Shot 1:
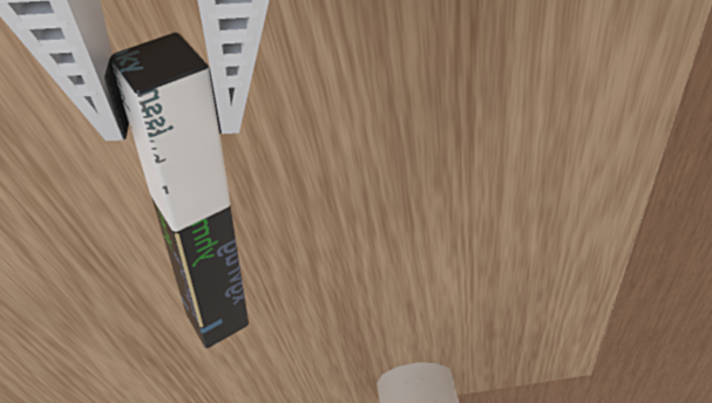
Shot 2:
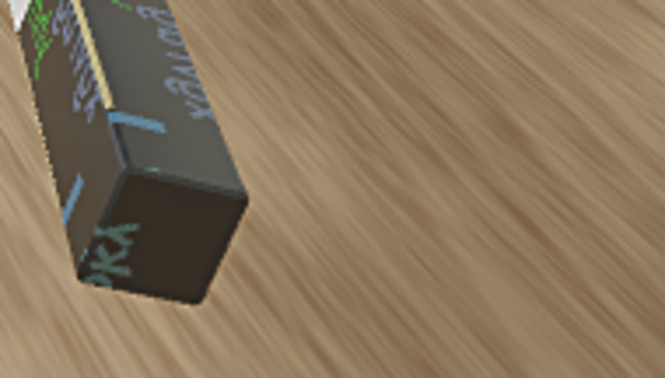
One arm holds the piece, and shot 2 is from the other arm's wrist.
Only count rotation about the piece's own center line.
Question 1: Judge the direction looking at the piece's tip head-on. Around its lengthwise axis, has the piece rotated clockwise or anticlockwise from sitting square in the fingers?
clockwise
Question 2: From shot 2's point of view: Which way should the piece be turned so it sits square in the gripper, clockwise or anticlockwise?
anticlockwise
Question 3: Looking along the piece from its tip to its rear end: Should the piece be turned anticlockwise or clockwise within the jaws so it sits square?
anticlockwise
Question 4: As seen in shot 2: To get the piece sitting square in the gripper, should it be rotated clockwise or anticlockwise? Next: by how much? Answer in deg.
anticlockwise, 28°
